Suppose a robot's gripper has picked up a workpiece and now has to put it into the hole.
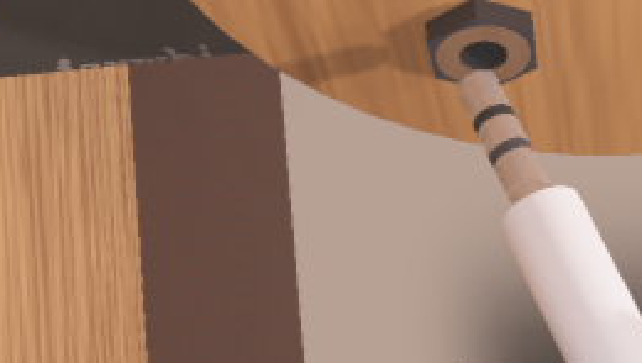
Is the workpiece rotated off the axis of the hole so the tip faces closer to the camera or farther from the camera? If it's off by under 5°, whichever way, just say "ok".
ok
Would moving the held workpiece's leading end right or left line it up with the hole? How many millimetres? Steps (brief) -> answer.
Tip at (473, 79), hole at (483, 55)
Gap along the axis ≈ 2.7 mm
Pushed straight in, it lands at (471, 53)
Its miss has a component of 12.0 px left
Scale that way ≈ 12.01 px/mm
Offset = 12.0 / 12.01 = 1.0 mm
So: Right, 1.0 mm
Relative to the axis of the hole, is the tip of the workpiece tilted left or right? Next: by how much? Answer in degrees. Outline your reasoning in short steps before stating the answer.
Tip at (473, 79)
20 mm back along its center line: (570, 274)
If it were straight, that would be at (493, 295)
The difference has a component of 79.4 px right
At about 12.98 px/mm, that's 79.4 / 12.98 = 6.1 mm
Its tail end leans asin(6.1 / 20) = 18° that way, so its tip points left
So: Left, 18°
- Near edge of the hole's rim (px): (482, 40)
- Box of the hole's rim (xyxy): [458, 40, 507, 70]
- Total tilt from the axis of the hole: 18°
